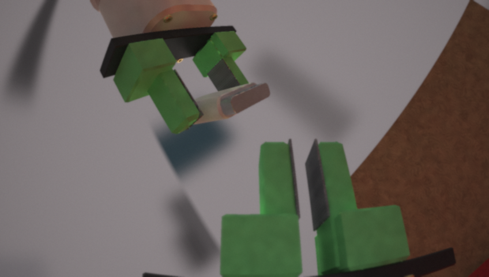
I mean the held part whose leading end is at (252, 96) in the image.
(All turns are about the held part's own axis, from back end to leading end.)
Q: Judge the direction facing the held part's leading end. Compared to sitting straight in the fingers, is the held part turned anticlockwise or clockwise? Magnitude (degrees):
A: 0.9° anticlockwise
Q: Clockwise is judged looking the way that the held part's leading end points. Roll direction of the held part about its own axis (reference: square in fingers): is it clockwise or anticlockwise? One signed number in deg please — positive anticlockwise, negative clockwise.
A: -0.9
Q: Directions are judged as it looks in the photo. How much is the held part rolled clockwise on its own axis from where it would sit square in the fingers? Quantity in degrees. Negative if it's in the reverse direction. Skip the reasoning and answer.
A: -0.9
